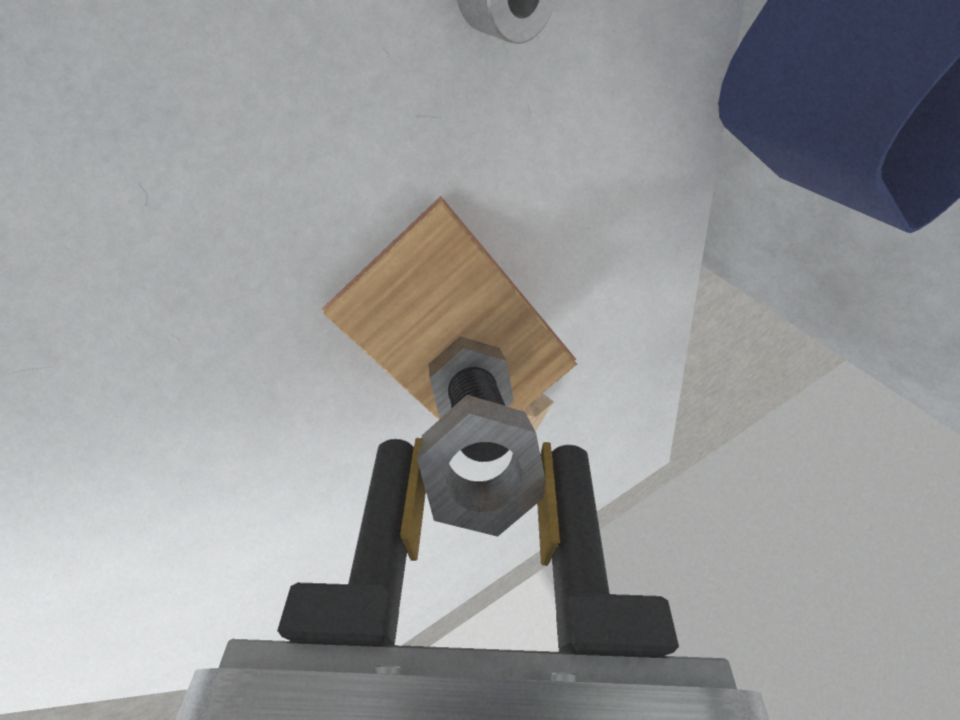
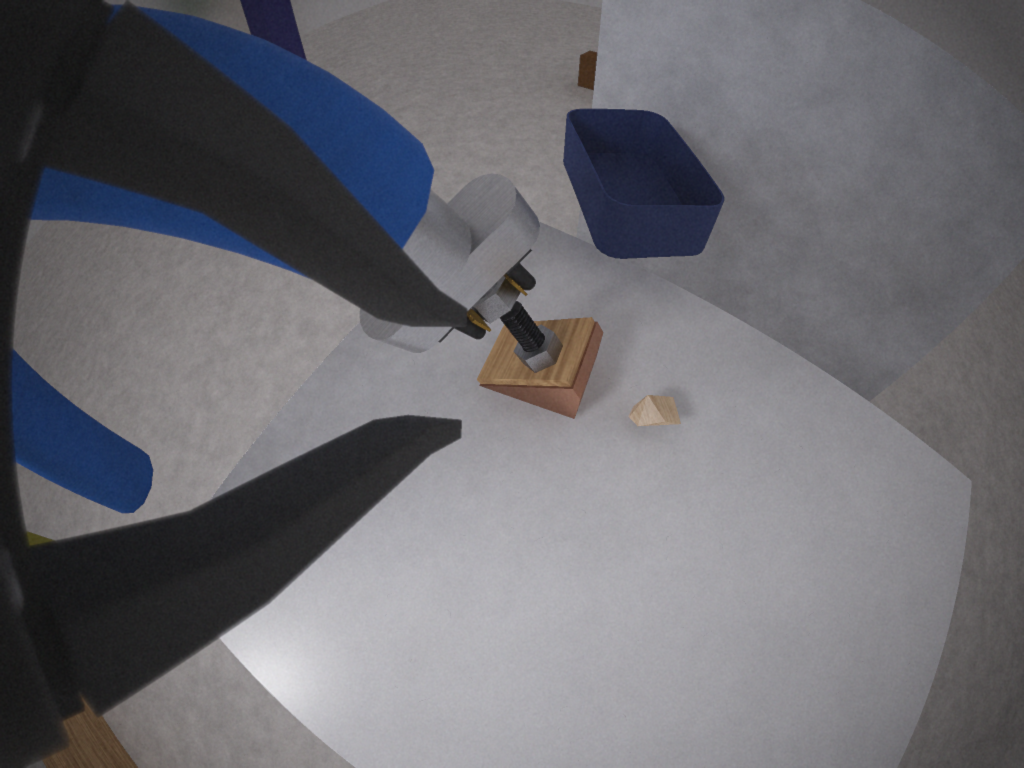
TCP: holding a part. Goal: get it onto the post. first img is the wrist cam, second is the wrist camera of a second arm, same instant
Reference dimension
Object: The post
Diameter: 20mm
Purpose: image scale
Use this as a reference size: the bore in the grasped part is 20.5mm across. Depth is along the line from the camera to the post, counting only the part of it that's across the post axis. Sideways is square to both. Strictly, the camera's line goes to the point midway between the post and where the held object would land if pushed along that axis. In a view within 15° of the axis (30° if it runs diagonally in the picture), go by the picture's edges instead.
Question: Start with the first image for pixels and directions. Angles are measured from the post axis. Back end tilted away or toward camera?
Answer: toward

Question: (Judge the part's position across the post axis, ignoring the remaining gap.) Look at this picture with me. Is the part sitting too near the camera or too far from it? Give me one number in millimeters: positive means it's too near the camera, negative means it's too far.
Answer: +1.0 mm

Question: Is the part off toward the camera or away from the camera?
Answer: toward the camera

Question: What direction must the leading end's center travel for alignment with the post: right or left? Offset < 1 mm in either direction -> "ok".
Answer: right

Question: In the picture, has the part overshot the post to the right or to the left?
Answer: It has overshot to the left.
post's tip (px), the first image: (486, 438)
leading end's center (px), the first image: (479, 450)
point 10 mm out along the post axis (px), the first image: (491, 455)
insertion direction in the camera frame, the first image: [-0.14, -0.35, 0.93]
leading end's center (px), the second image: (500, 305)
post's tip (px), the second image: (509, 309)
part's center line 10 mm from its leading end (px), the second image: (492, 296)
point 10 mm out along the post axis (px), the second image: (502, 300)
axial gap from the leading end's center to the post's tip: 0.74 cm
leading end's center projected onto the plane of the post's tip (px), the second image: (505, 312)
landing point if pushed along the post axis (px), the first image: (476, 438)

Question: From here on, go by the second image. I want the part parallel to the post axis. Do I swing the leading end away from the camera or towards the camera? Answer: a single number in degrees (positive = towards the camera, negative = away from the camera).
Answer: -8

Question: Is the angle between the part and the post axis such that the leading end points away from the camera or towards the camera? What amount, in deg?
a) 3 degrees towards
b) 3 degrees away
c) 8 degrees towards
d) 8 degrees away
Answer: c
